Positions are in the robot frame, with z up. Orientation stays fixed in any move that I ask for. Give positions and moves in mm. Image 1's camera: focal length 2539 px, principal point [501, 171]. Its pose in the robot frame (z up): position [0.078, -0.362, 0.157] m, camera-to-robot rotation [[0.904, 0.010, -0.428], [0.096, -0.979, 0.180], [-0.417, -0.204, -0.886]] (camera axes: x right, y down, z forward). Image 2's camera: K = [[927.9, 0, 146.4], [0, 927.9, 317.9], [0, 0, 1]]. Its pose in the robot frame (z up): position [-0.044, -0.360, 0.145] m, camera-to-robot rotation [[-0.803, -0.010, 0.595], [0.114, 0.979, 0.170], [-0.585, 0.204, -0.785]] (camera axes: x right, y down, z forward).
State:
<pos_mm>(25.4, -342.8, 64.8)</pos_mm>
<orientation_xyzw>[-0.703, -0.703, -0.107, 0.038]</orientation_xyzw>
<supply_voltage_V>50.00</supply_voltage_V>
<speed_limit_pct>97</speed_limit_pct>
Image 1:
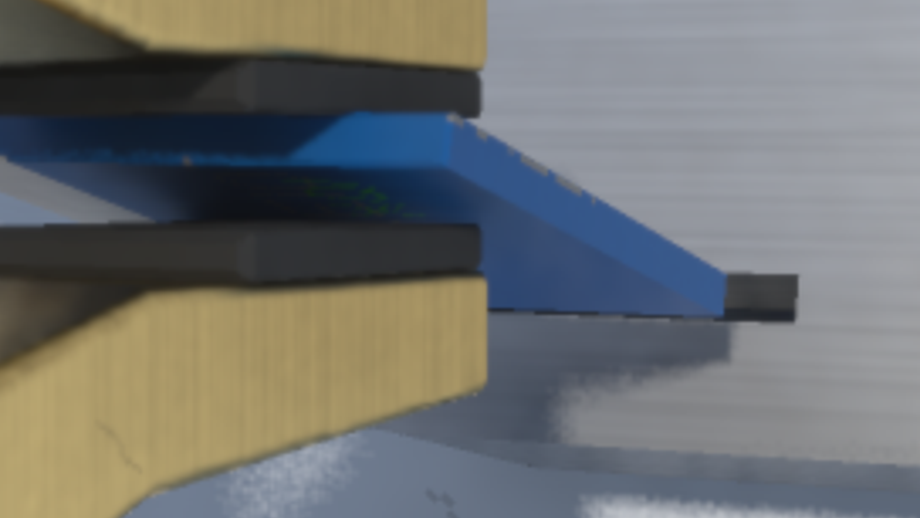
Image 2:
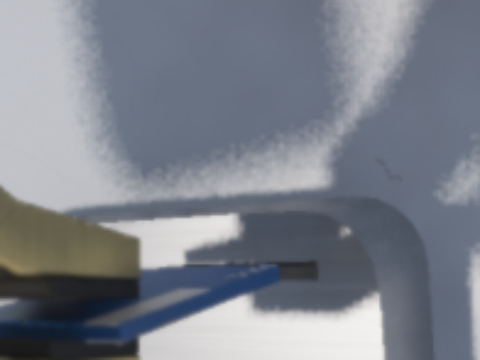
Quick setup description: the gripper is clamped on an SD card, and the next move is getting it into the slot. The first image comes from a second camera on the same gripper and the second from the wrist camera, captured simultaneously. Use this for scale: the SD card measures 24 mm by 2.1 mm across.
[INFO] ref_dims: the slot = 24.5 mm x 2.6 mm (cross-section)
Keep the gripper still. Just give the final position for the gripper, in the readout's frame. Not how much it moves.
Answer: (25.4, -342.8, 64.8)
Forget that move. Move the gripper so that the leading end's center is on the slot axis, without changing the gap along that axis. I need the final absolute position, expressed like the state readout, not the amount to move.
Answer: (25.5, -341.4, 64.8)
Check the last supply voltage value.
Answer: 50.00 V
